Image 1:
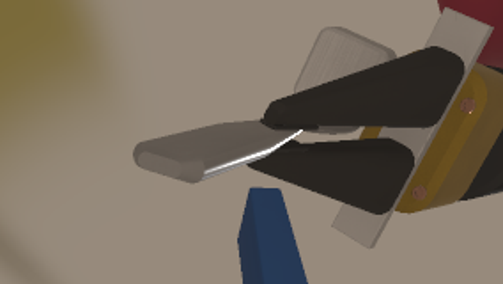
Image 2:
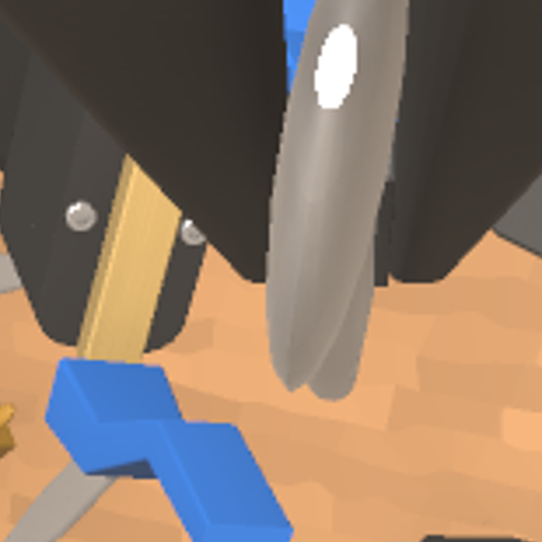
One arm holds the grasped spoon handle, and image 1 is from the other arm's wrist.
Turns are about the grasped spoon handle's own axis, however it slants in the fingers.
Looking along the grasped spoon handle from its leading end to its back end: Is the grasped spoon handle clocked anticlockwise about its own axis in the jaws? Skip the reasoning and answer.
yes
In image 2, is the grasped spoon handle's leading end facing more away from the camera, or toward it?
away
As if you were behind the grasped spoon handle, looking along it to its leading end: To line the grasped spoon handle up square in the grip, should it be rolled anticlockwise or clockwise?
anticlockwise
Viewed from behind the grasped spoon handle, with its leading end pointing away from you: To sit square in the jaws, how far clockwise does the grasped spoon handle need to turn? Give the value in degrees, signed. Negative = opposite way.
-12
